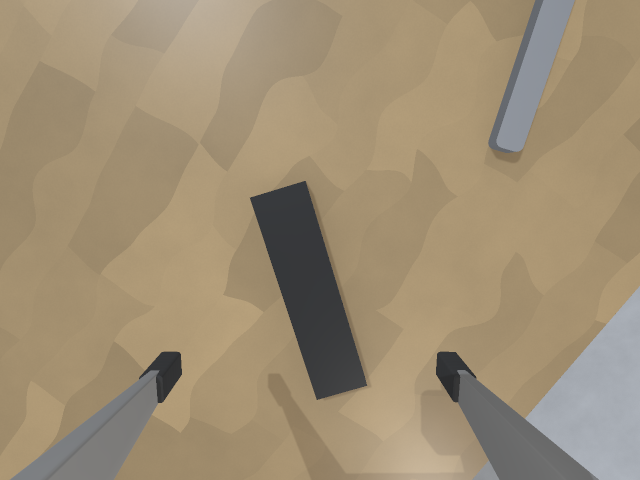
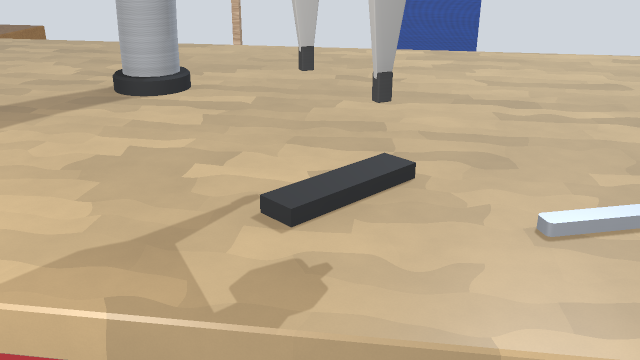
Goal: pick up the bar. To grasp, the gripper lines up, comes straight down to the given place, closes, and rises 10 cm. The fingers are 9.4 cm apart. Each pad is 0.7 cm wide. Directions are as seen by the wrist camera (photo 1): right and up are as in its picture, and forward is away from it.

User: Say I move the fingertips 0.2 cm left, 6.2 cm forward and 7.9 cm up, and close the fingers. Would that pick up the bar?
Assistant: No.
